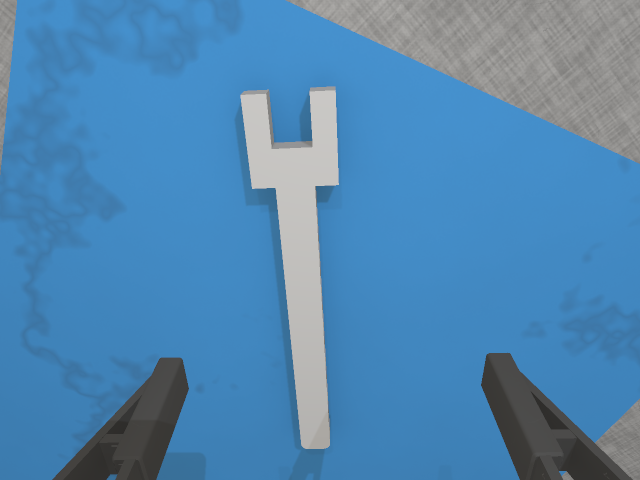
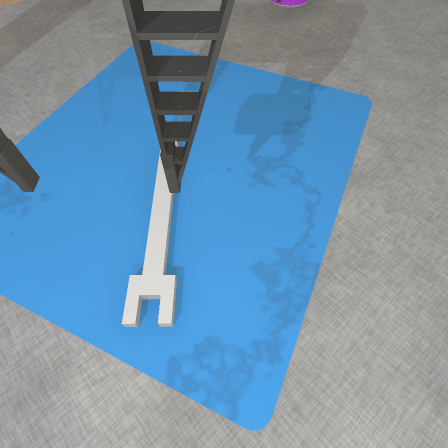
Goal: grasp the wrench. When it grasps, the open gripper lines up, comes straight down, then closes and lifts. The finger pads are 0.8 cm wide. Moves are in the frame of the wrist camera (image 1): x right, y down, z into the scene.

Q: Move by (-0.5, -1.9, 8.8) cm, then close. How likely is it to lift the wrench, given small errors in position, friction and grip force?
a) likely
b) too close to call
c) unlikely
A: a

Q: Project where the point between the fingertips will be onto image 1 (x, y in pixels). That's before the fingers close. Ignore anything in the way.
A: (316, 272)

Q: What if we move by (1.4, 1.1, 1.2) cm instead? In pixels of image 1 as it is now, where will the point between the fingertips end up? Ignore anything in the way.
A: (384, 400)

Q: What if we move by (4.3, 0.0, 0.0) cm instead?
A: (505, 371)
